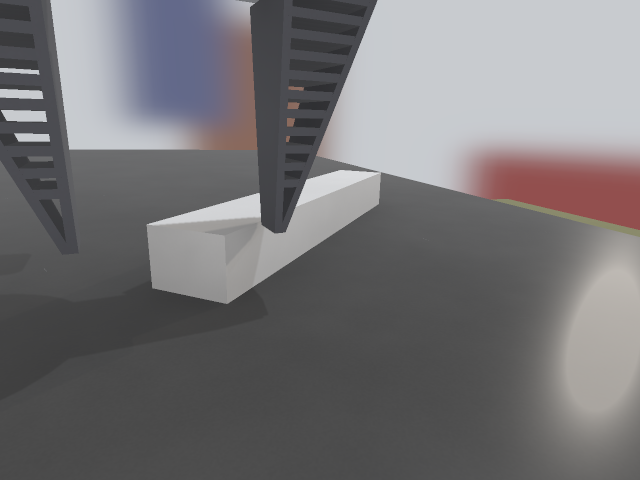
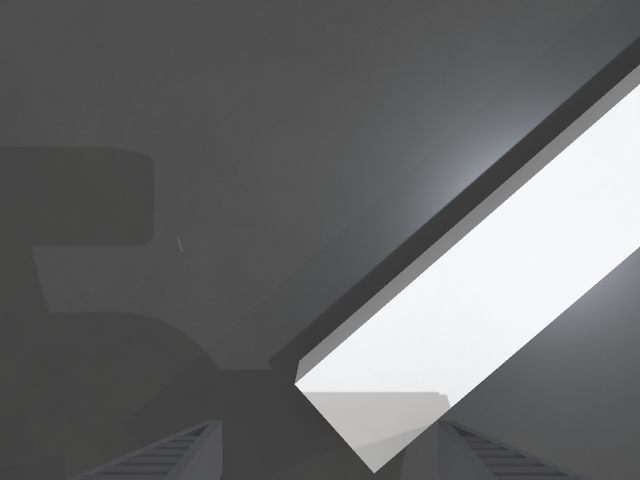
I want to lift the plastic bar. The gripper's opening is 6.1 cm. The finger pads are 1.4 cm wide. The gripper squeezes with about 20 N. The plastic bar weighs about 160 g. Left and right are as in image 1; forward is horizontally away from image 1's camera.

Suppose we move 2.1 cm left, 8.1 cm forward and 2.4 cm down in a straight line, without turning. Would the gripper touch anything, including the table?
Yes
